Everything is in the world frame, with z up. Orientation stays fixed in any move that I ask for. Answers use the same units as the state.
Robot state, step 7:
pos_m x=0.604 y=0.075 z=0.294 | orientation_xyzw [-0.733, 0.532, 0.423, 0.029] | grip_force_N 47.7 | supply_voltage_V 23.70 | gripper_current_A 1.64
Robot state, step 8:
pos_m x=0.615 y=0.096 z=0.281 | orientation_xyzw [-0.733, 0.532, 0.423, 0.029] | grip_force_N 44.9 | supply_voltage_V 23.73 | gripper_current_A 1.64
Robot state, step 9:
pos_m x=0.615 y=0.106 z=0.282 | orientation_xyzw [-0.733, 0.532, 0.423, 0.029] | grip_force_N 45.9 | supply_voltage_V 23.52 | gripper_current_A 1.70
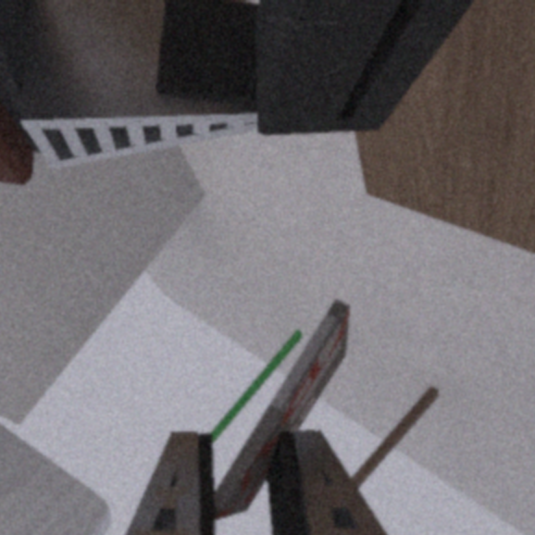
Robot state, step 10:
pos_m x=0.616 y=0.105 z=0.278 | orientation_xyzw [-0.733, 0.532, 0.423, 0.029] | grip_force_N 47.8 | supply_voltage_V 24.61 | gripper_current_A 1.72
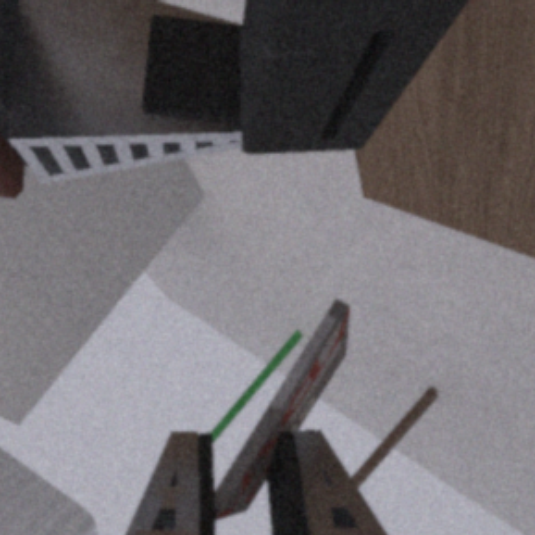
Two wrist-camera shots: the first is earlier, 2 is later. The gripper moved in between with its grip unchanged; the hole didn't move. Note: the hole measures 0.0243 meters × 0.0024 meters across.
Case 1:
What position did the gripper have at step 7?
x=0.604 y=0.075 z=0.294

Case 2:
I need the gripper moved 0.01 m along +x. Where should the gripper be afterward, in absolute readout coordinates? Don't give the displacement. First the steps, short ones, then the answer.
Now at x=0.616 y=0.105 z=0.278
Move by x=0.010 y=0.000 z=0.000
x: 0.616 + 0.010 = 0.626
y: 0.105 + 0.000 = 0.105
z: 0.278 + 0.000 = 0.278
Answer: x=0.626 y=0.105 z=0.278
